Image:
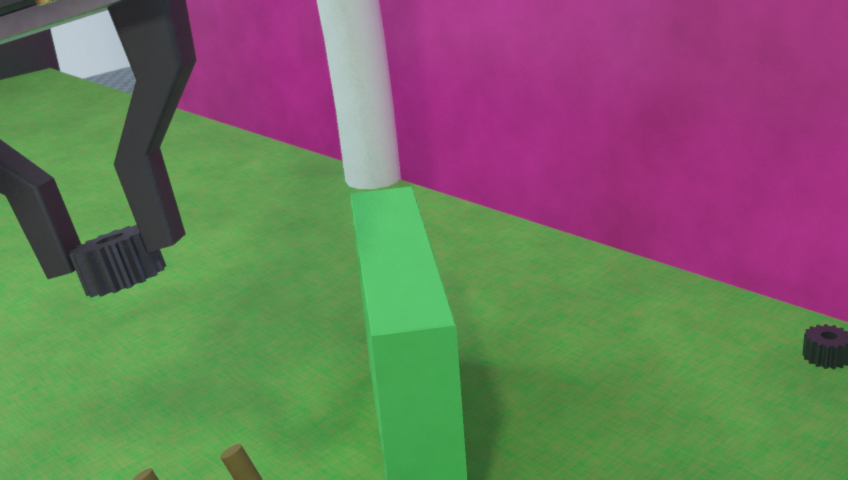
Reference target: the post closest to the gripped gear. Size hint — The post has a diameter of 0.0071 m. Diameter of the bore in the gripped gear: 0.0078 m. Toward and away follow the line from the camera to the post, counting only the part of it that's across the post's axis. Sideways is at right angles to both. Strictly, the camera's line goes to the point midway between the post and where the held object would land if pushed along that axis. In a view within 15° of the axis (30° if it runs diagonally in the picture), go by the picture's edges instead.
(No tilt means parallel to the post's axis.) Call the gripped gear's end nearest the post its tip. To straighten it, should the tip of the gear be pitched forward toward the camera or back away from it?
The tip should be pitched forward toward the camera.
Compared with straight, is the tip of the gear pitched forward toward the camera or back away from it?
The tip is pitched back away from the camera.
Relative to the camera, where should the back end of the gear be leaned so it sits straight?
Away from the camera
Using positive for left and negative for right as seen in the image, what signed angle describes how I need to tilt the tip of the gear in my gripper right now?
-9°
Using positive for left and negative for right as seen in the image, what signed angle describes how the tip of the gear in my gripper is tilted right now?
9°
